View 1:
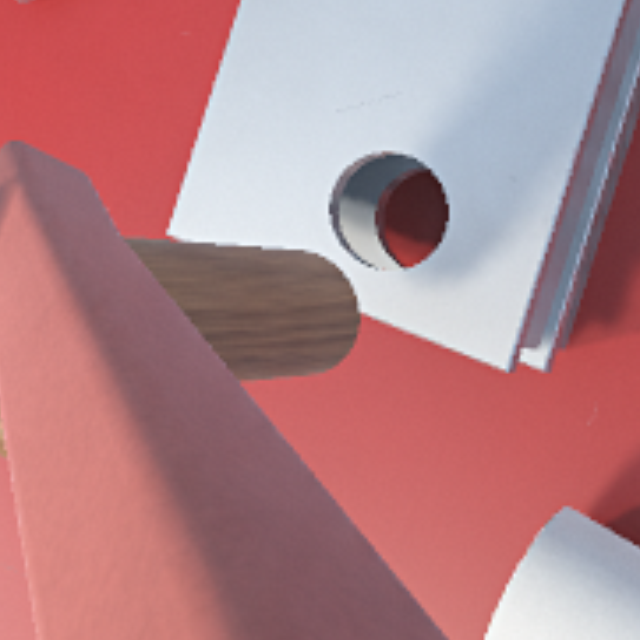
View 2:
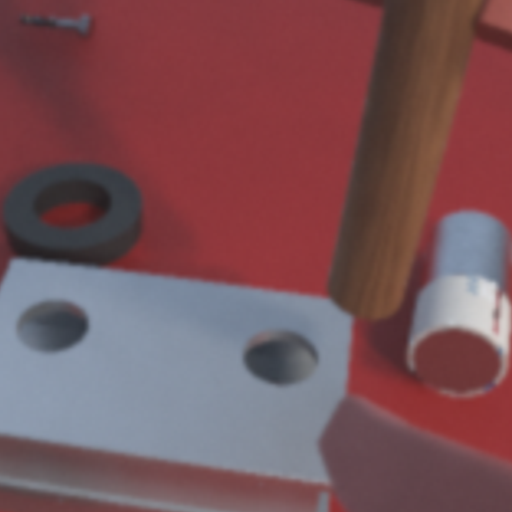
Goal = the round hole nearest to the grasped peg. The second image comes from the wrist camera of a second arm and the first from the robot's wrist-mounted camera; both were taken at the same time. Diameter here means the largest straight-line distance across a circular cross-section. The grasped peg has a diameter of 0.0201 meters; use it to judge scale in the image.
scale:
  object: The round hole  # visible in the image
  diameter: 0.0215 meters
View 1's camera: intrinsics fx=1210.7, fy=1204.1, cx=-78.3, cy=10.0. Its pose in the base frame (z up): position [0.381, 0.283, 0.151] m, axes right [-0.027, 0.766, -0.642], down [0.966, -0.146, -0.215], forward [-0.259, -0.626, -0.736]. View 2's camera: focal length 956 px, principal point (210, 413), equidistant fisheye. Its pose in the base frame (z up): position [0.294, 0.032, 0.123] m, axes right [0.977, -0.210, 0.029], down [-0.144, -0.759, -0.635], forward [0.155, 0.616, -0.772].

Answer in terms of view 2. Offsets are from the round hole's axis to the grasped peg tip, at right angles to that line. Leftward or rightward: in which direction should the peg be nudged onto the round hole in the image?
Leftward
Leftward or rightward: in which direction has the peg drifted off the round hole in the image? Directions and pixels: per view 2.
Rightward
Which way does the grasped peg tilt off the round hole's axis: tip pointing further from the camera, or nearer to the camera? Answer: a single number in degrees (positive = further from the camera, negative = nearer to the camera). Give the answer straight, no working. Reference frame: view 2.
0
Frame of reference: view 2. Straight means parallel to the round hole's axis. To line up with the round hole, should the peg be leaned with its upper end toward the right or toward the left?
Its upper end should be leaned toward the left.
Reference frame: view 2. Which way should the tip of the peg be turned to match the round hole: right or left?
Right
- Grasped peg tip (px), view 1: (299, 311)
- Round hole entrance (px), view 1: (387, 210)
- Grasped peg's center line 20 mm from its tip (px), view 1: (242, 312)
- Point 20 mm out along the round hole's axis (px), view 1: (344, 199)
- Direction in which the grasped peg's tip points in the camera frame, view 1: [0.66, 0.18, 0.73]
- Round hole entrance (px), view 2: (280, 356)
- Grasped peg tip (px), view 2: (364, 292)
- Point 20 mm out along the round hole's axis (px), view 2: (286, 305)
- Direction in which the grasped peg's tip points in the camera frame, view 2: [-0.07, 0.62, 0.78]
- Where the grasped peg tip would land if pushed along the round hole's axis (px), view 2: (349, 362)
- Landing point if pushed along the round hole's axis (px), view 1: (362, 316)
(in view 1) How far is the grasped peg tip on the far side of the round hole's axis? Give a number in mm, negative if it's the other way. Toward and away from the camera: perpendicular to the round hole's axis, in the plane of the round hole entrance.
2
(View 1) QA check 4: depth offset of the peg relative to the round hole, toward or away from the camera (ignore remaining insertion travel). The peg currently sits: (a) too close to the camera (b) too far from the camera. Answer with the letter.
b
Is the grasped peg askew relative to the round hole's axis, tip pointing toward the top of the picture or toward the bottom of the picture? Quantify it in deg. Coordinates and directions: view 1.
Up, 2°
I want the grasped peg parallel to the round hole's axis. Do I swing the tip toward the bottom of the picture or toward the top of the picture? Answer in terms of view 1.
Down
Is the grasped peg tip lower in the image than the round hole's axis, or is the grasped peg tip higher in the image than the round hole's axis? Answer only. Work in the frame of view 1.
Lower
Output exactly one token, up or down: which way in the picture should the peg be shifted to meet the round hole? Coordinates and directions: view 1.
up
